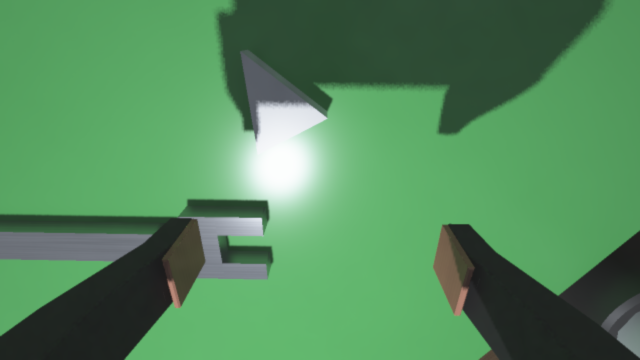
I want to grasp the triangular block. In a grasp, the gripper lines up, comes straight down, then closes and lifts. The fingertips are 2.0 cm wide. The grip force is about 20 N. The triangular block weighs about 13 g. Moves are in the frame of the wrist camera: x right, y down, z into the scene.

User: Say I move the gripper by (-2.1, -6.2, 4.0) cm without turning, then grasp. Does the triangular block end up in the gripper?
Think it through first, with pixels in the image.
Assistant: Open fingertips: (192, 104) and (366, 107)
Their height above the table: 1.0 cm
Way in: clear.
The fingers overlap it by 0.5 cm from their tips.
Width at the pads: 3.9 cm
Once gripped, the pads press on it head-on.
Weight: about 13 g
Center of mass: (278, 107), 0.4 cm horizontally from the middle of where it's gripped
The pads can hold that.
Answer: Yes.

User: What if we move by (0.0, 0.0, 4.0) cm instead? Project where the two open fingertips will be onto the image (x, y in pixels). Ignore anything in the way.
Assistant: (232, 225) and (406, 228)

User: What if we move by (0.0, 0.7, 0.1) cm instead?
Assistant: (203, 258) and (435, 264)

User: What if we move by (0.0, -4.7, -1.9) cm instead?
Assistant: (179, 104) and (459, 108)

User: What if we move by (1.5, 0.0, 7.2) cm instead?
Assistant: (271, 217) and (415, 220)

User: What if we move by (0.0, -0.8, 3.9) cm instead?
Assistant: (232, 209) and (406, 213)

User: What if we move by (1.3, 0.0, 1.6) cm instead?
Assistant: (245, 233) and (452, 238)
